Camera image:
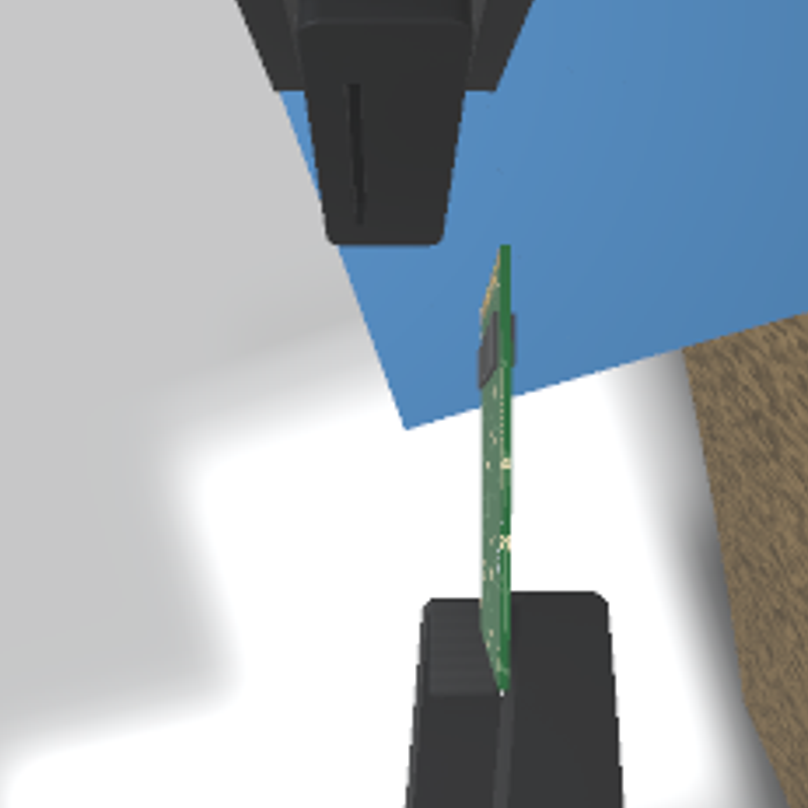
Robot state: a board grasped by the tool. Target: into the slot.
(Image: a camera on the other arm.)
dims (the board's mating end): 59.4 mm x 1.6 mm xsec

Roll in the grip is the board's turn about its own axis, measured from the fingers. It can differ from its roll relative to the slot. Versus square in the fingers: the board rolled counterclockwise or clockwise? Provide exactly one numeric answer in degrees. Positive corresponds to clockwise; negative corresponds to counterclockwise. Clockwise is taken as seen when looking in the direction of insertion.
-14
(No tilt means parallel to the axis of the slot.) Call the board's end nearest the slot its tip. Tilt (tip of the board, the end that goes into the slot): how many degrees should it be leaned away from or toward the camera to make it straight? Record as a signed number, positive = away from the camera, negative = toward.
9°
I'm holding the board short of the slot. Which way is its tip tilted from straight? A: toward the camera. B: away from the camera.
A
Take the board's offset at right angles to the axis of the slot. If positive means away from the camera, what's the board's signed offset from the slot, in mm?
+2.7 mm
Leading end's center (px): [493, 281]
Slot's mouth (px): [356, 165]
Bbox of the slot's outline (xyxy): [344, 84, 366, 226]
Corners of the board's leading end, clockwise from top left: [499, 245], [509, 245], [488, 307], [481, 307]
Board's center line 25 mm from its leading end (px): [494, 414]
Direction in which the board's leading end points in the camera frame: [0.00, -1.00, -0.06]
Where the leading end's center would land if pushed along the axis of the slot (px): [489, 170]
